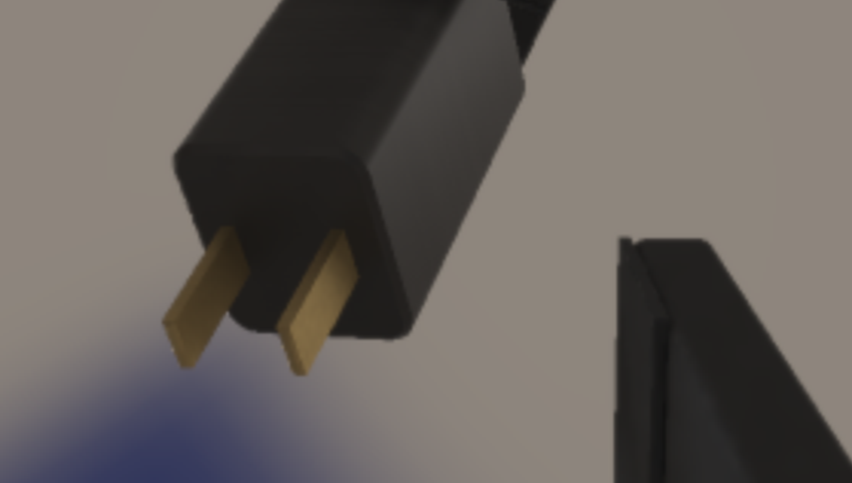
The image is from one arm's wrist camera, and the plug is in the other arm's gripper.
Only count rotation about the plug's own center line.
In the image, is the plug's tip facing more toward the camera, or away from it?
toward
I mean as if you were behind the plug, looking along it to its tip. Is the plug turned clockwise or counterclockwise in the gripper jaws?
clockwise
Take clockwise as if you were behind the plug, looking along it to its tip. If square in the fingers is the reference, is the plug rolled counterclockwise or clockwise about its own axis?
clockwise
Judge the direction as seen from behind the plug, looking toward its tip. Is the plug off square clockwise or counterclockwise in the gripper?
clockwise
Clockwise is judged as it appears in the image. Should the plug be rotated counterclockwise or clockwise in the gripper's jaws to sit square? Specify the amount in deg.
clockwise, 32°
